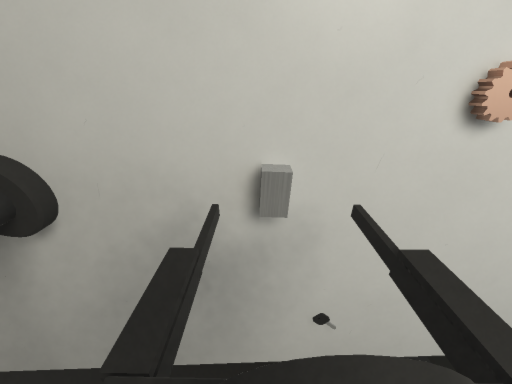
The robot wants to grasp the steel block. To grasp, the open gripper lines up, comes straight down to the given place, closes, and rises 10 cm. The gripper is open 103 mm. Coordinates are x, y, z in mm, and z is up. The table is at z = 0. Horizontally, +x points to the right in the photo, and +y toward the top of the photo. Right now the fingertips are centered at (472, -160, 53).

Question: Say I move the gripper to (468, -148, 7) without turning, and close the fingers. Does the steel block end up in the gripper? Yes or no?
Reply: Yes

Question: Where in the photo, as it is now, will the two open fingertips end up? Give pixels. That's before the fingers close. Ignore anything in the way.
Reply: (222, 172) and (330, 172)

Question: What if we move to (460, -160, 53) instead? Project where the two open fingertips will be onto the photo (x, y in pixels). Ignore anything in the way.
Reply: (204, 209) and (336, 209)

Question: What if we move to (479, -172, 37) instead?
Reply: (231, 211) and (349, 211)

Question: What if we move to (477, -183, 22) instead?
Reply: (232, 212) and (339, 212)

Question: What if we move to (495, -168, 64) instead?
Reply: (248, 225) and (386, 226)

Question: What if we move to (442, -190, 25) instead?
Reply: (196, 219) and (301, 219)

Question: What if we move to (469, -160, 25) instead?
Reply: (221, 193) and (335, 193)
